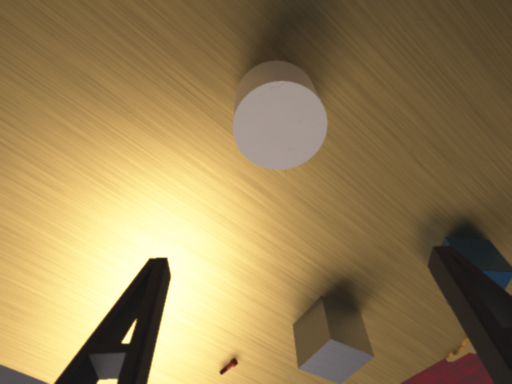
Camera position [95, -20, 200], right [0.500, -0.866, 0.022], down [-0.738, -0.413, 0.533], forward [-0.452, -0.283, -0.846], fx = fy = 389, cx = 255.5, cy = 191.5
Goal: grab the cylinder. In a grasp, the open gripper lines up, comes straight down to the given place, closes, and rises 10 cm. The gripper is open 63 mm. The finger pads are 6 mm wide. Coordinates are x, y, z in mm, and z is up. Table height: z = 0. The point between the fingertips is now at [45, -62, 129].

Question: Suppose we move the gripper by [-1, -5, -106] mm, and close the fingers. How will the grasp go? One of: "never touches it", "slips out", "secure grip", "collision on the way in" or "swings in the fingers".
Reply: secure grip

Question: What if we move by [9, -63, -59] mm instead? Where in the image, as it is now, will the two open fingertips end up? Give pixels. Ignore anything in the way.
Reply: [345, 207] and [500, 201]

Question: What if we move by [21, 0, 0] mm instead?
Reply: [209, 205] and [497, 193]

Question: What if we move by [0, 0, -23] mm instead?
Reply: [182, 212] and [398, 203]

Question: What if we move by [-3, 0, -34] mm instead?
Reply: [183, 198] and [381, 191]

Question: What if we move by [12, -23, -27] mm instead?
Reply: [272, 206] and [480, 198]

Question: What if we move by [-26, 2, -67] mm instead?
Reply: [167, 193] and [319, 187]

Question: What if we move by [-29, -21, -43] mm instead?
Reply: [208, 258] and [372, 252]
